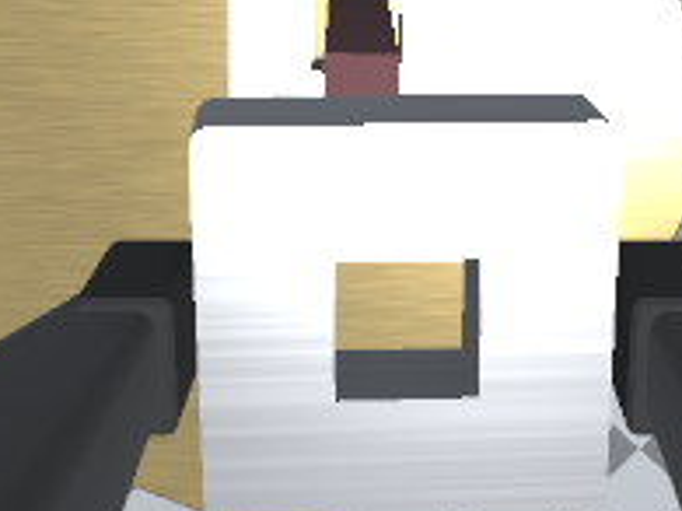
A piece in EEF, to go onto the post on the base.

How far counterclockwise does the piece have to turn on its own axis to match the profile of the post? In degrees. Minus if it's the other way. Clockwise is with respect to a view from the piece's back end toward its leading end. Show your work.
Across its leading end, its midline runs from (202, 290) to (586, 281)
Matched to the post, that would run from (202, 284) to (585, 287)
So it's rolled about 2° counterclockwise
Final answer: -2
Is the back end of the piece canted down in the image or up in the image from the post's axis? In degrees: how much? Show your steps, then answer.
Leading end at (396, 285)
10 mm back along its center line: (404, 318)
If it were straight, that would be at (399, 317)
The difference has a component of 0.6 px down in the image
At about 10.22 px/mm, that's 0.6 / 10.22 = 0.1 mm
Its back end leans asin(0.1 / 10) = 1° that way, so its leading end points up in the image
Final answer: down, 1 deg
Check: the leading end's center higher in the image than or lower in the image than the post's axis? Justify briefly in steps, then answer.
Leading end at (396, 285), post at (361, 91)
Gap along the axis ≈ 36.5 mm
Pushed straight on, it lands at (386, 196)
Its miss has a component of 105.1 px down in the image
Scale that way ≈ 8.28 px/mm
Offset = 105.1 / 8.28 = 12.7 mm
Final answer: lower
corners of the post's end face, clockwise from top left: (324, 52), (400, 54), (397, 129), (322, 127)
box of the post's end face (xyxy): [322, 52, 400, 129]
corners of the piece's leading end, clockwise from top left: (194, 97), (593, 91), (579, 456), (209, 468)
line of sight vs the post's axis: 10 deg
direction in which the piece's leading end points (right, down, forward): [-0.08, -0.33, 0.94]
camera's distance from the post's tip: 19.1 cm
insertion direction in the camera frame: [-0.03, -0.32, 0.95]
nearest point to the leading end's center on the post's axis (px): (365, 160)
